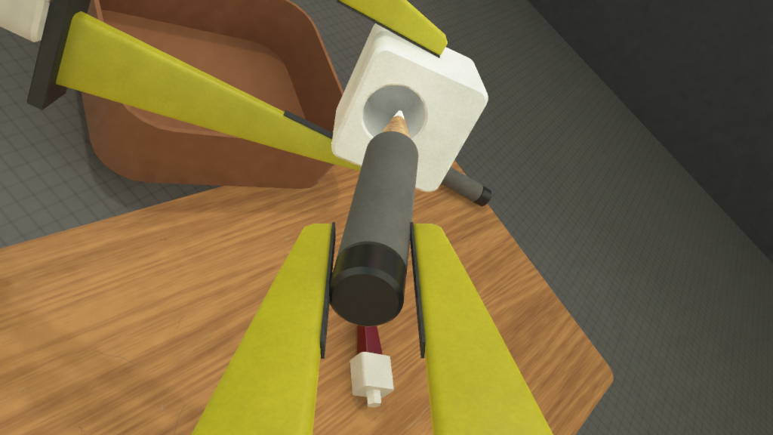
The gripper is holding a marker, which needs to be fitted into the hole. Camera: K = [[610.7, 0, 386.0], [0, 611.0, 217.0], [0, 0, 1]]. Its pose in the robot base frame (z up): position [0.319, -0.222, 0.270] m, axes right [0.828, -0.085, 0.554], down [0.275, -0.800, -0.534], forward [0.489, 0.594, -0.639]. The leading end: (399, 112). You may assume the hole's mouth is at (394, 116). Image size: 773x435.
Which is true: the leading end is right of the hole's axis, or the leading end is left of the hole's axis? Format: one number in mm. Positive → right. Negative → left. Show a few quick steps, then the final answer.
Leading end at (399, 112), hole at (394, 116)
Gap along the axis ≈ 3.5 mm
Pushed straight in, it lands at (399, 108)
Its miss has a component of 6.0 px right
Scale that way ≈ 2.96 px/mm
Offset = 6.0 / 2.96 = 2.0 mm
Answer: 2.0

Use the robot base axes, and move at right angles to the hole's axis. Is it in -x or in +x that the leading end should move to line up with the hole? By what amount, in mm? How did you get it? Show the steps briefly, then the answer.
Move right ≈ -2.0 mm, along [0.79, -0.04, 0.62]
Move away from the camera ≈ 2.5 mm, along [0.57, -0.37, -0.74]
x: -2.0 × 0.79 + 2.5 × 0.57 = -0.2 mm
Answer: -x, 0.2 mm

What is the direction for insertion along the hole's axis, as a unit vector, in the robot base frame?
[0.25, 0.93, -0.27]

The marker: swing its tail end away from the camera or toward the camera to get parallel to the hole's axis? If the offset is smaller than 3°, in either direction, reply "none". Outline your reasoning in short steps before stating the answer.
If it were straight, the marker would be seen about 23° from end-on
It's seen about 23° from end-on
Its tail end leans 23 - 23 = 0°
Answer: none

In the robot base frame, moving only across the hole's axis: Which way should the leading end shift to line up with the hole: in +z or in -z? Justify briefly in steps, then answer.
Move right ≈ -2.0 mm, along [0.79, -0.04, 0.62]
Move away from the camera ≈ 2.5 mm, along [0.57, -0.37, -0.74]
z: -2.0 × 0.62 + 2.5 × -0.74 = -3.1 mm
Answer: -z

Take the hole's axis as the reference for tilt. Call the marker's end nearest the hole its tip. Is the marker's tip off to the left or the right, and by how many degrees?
The right, 6°

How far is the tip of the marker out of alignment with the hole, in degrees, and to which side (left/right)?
6 degrees, right

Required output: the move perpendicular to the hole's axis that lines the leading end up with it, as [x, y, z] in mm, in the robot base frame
[-0.2, -0.8, -3.1]

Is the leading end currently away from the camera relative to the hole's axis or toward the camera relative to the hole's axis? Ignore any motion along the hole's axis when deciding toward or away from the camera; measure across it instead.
toward
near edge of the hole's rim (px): (391, 86)
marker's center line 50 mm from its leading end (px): (386, 185)
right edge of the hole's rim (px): (425, 113)
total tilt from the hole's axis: 6°
